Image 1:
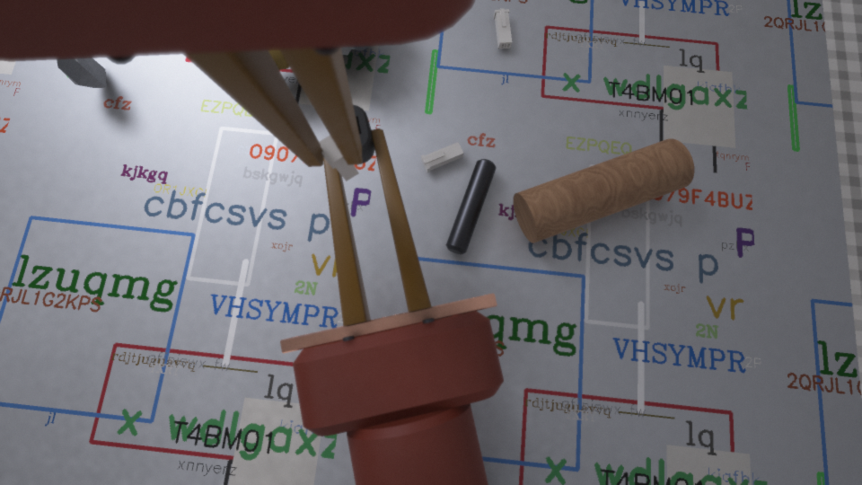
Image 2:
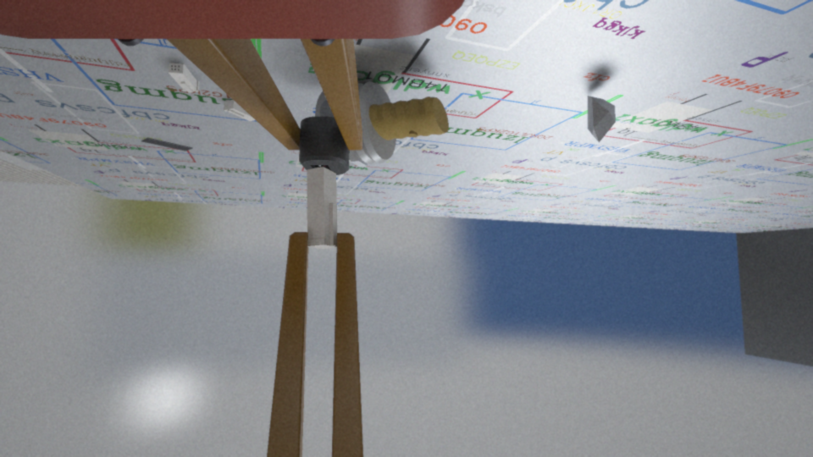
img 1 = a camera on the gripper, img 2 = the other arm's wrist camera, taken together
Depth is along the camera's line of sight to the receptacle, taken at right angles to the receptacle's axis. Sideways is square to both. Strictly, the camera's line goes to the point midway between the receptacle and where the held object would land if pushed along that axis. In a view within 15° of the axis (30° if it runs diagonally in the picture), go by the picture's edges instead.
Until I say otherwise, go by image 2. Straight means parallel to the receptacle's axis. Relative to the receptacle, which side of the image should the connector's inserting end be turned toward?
Right
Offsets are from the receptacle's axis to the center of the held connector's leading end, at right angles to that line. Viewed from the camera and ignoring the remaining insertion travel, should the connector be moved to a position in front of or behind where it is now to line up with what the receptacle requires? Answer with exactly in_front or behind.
behind
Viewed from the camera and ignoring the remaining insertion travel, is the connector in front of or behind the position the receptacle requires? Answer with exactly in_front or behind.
in_front
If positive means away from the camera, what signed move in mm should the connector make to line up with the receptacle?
+23.2 mm
